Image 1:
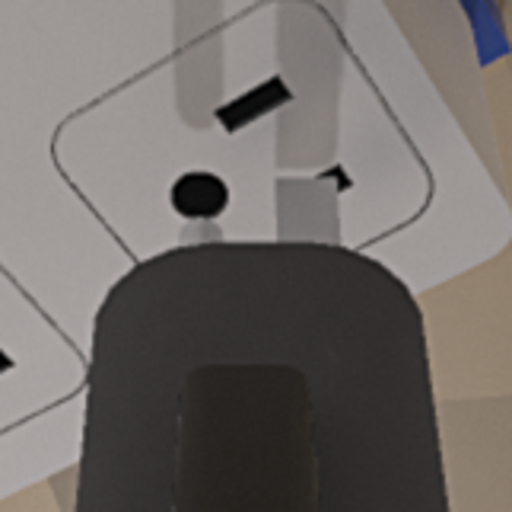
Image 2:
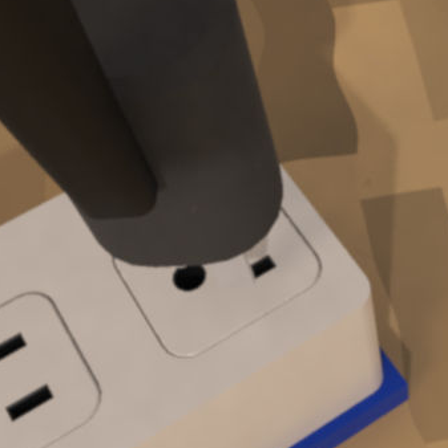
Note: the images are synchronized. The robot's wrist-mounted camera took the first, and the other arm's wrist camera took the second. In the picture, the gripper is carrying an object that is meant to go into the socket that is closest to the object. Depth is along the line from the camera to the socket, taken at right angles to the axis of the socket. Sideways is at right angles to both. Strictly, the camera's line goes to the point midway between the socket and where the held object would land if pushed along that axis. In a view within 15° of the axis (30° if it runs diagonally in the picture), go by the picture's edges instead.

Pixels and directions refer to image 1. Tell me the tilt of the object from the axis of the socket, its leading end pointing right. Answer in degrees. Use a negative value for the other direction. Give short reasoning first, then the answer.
Leading end at [256, 233]
20 mm back along its center line: [258, 354]
If it were straight, that would be at [258, 354]
The difference has a component of 0.0 px left
At about 10.25 px/mm, that's 0.0 / 10.25 = 0.0 mm
Its back end leans asin(0.0 / 20) = 0° that way
Answer: 0

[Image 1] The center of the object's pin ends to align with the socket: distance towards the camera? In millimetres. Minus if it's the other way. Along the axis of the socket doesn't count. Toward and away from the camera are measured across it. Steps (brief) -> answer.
Image 1: leading end at [256, 233], socket at [244, 171]
Image 2: leading end at [213, 256], socket at [216, 261]
Let g be the gap along the axis, d the offset away from image 1's camera, and s the offset to the right in image 1
s ≈ 1.2 mm
In image 1 it looks 6.5 mm out along the axis: 0.55 g + 0.84 d - 0.01 s = 6.5
In image 2 it looks 1.0 mm out along the axis: 0.54 g - 0.78 d - 0.33 s = 1.0
Solving: g = 7.1 mm, d = 3.1 mm
Answer: 3.1

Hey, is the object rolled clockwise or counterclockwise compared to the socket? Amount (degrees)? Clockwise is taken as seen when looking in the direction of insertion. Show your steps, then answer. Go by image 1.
Across its leading end, its midline runs from [179, 234] to [332, 232]
Matched to the socket, that would run from [192, 267] to [322, 198]
So it's rolled about 32° clockwise
Answer: 32° clockwise
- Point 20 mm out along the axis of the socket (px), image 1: [245, 284]
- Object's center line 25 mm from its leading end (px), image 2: [179, 180]
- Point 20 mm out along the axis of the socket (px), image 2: [191, 205]
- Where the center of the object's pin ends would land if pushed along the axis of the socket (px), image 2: [221, 274]
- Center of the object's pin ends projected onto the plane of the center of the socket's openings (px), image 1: [255, 195]
